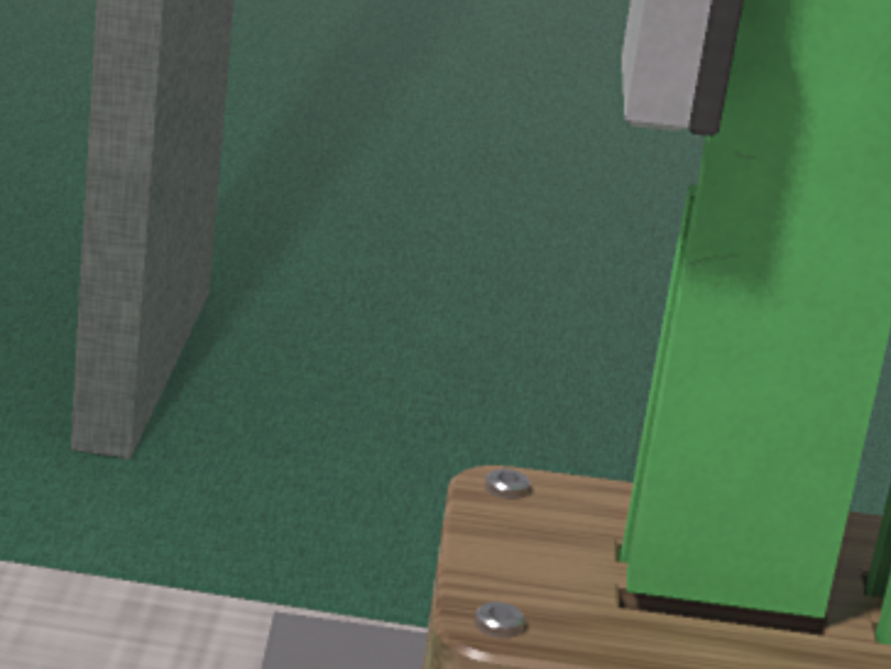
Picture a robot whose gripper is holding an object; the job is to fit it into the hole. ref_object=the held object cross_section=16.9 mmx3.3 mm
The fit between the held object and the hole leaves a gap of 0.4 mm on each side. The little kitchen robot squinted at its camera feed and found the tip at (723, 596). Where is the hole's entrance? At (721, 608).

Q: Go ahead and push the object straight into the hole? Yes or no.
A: Yes. It's lined up and straight, so push it straight in.
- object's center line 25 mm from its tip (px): (777, 335)
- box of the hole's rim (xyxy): [619, 584, 826, 634]
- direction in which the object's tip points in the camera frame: [-0.06, 0.88, 0.47]
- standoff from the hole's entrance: 1 mm
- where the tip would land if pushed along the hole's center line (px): (721, 607)
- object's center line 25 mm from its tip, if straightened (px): (778, 334)
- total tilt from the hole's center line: 0°
